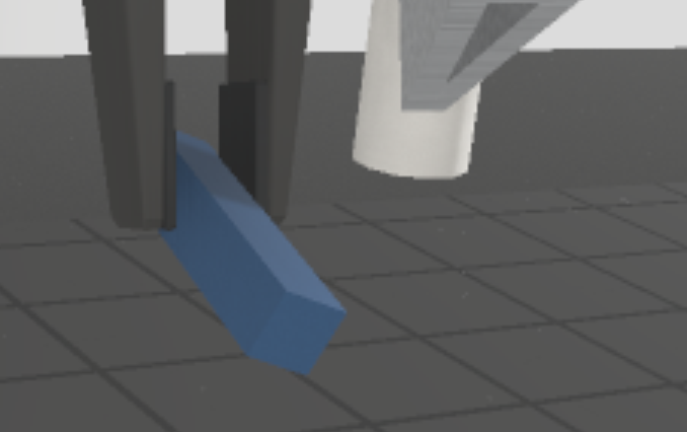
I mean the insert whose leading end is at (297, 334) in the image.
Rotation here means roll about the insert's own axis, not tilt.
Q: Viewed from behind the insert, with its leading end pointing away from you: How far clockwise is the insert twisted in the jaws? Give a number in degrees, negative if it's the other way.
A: -21.0
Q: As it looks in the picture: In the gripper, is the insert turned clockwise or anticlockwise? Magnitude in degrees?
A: clockwise, 21.0°
